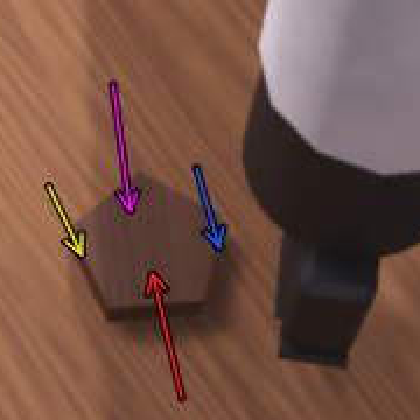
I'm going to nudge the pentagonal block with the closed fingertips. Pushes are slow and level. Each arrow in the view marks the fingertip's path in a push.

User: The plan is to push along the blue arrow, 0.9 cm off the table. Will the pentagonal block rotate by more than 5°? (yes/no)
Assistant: yes
